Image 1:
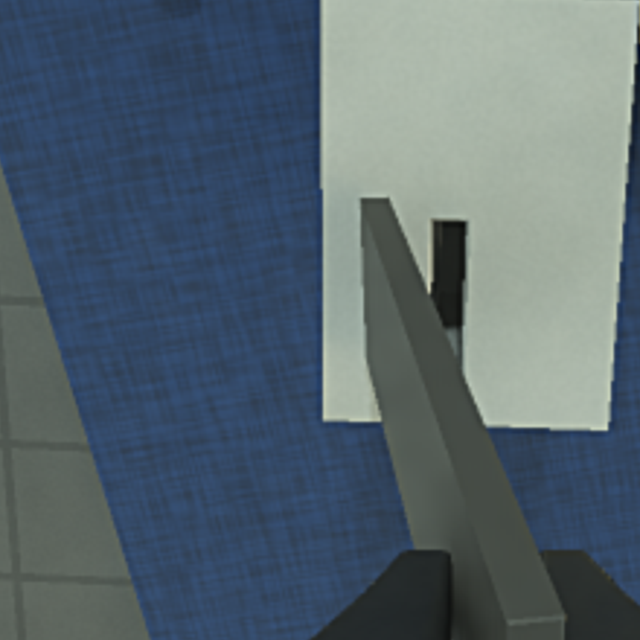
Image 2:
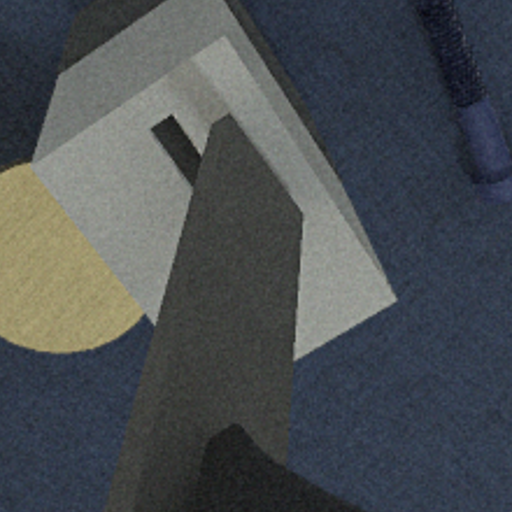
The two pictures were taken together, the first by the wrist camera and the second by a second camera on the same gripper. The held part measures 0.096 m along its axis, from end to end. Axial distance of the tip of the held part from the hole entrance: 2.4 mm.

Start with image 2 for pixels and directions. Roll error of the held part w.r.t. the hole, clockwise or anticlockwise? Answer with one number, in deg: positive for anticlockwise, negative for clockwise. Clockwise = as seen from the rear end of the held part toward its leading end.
2
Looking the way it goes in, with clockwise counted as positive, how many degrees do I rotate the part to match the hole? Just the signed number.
+2
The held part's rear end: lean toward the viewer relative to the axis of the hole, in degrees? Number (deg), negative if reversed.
-3
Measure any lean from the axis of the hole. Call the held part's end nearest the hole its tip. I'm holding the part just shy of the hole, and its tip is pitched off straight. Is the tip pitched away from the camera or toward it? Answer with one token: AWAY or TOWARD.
TOWARD
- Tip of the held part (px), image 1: [376, 279]
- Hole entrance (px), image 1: [447, 304]
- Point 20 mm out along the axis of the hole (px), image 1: [441, 360]
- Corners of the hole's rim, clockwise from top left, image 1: [432, 221], [466, 222], [461, 383], [428, 382]
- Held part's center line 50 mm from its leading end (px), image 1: [431, 448]
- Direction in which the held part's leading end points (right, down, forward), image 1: [-0.18, -0.36, 0.92]
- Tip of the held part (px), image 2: [258, 169]
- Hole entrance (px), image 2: [199, 175]
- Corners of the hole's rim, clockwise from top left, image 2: [150, 129], [172, 115], [245, 219], [224, 233]
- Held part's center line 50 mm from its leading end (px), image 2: [230, 341]
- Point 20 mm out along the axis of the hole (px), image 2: [204, 221]
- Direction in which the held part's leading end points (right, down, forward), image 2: [0.12, -0.52, 0.84]
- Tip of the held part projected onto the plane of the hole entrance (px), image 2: [257, 164]
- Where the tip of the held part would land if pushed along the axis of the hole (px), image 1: [378, 273]
